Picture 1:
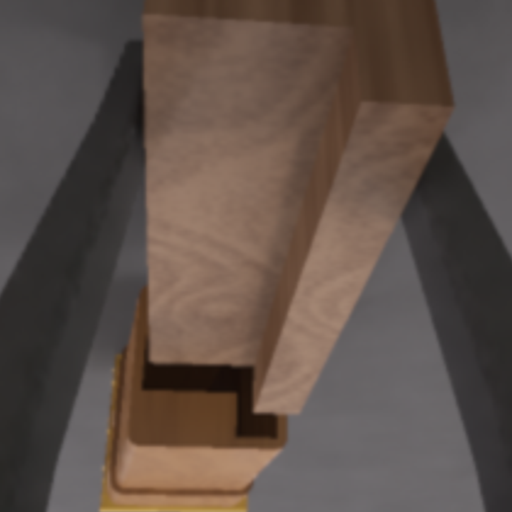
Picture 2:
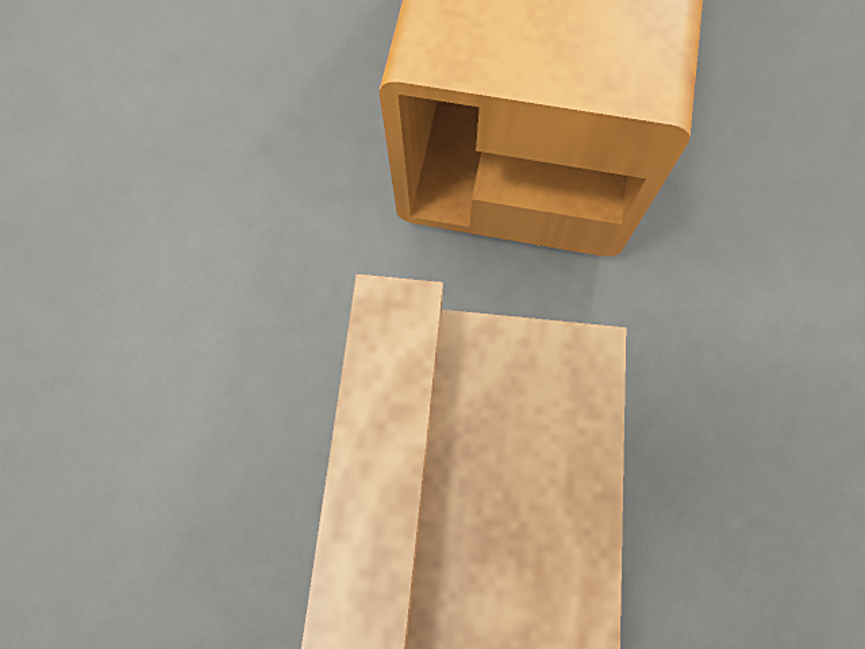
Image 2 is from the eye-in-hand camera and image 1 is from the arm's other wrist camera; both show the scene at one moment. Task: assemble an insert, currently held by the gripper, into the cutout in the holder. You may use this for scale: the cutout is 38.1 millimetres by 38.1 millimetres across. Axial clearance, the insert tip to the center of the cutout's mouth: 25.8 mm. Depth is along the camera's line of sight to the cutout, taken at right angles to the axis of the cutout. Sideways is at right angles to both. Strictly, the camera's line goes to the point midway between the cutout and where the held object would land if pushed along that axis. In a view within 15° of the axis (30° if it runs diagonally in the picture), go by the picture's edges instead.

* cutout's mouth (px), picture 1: (210, 363)
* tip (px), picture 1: (225, 333)
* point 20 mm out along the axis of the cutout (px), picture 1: (221, 341)
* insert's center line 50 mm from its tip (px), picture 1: (240, 254)
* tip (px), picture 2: (490, 329)
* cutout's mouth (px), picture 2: (517, 183)
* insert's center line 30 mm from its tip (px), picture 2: (474, 532)
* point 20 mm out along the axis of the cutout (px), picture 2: (497, 295)
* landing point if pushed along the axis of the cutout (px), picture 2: (516, 183)
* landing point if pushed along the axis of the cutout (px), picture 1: (211, 363)

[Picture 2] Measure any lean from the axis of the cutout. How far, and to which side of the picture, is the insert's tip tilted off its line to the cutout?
5° to the left

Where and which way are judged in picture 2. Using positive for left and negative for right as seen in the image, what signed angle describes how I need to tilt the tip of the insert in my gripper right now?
-5°

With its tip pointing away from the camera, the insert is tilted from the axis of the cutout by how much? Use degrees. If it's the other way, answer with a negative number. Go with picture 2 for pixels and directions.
-1

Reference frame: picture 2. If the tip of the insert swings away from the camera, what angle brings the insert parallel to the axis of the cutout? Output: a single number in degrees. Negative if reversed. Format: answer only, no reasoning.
+1
